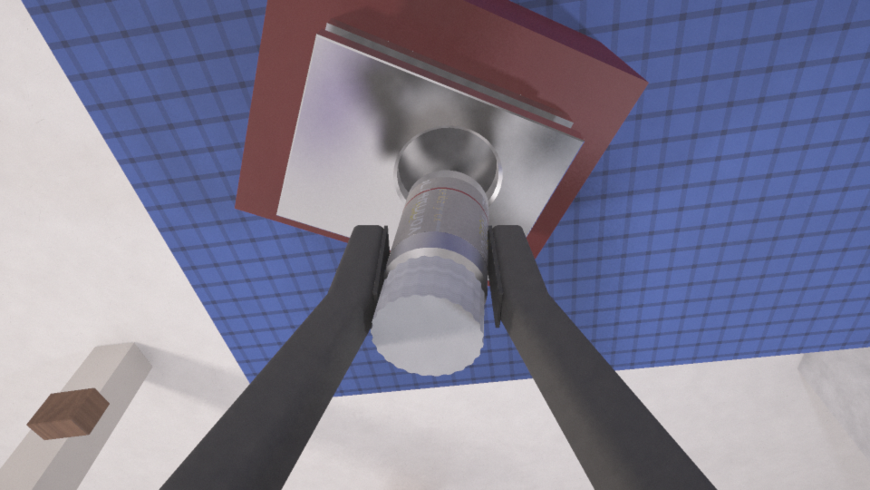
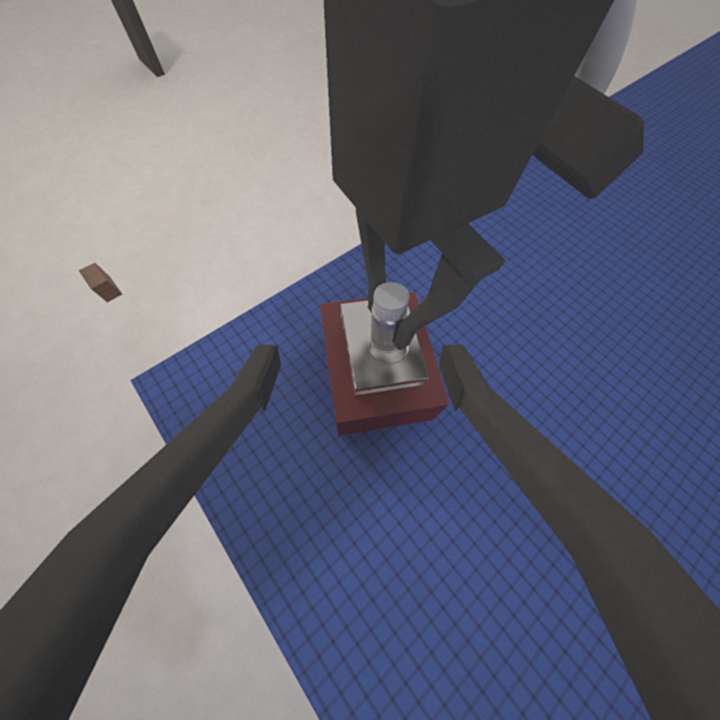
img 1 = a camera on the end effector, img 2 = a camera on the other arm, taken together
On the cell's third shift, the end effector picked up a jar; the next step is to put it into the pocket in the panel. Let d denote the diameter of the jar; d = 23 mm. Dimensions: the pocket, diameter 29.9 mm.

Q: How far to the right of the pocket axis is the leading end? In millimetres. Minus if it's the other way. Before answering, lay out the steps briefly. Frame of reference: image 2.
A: Leading end at (385, 342), pocket at (388, 345)
Gap along the axis ≈ 8.7 mm
Pushed straight in, it lands at (384, 347)
Its miss has a component of 3.4 px to the left
Scale that way ≈ 1.28 px/mm
Offset = 3.4 / 1.28 = 2.7 mm
Answer: -2.7

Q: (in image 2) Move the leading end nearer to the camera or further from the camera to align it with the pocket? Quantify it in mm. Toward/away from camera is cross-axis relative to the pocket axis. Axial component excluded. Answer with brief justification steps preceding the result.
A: Image 2: leading end at (385, 342), pocket at (388, 345)
Image 1: leading end at (447, 204), pocket at (447, 178)
Let g be the gap along the axis, d the offset away from image 2's camera, and s the offset to the right in image 2
s ≈ -2.7 mm
In image 2 it looks 1.8 mm out along the axis: 0.47 g + 0.88 d + 0.01 s = 1.8
In image 1 it looks 7.3 mm out along the axis: 0.46 g - 0.66 d - 0.59 s = 7.3
Solving: g = 8.7 mm, d = -2.6 mm
Answer: further, 2.6 mm

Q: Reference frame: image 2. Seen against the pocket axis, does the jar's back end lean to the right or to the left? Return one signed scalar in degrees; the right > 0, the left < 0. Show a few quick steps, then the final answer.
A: Leading end at (385, 342)
50 mm back along its center line: (391, 297)
If it were straight, that would be at (394, 303)
The difference has a component of 4.5 px to the left
At about 1.65 px/mm, that's 4.5 / 1.65 = 2.7 mm
Its back end leans asin(2.7 / 50) = 3° that way, so its leading end points to the right
Answer: -3

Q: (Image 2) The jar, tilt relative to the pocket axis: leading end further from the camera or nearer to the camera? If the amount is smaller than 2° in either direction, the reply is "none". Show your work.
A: Leading end at (385, 342)
50 mm back along its center line: (391, 297)
If it were straight, that would be at (394, 303)
The difference has a component of 5.4 px further from the camera
At about 1.35 px/mm, that's 5.4 / 1.35 = 4.0 mm
Its back end leans asin(4.0 / 50) = 5° that way, so its leading end points nearer to the camera
Answer: nearer
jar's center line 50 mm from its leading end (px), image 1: (427, 331)
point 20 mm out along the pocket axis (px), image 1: (449, 214)
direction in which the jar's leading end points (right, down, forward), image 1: [0.10, -0.57, 0.81]
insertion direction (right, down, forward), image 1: [0.00, -0.59, 0.81]
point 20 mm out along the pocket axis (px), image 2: (391, 332)
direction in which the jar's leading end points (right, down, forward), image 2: [0.00, 0.50, 0.87]
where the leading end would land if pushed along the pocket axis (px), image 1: (447, 189)

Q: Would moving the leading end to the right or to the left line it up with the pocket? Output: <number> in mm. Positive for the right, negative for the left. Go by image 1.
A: 0.2

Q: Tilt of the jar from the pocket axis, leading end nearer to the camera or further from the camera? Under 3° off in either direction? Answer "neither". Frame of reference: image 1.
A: neither
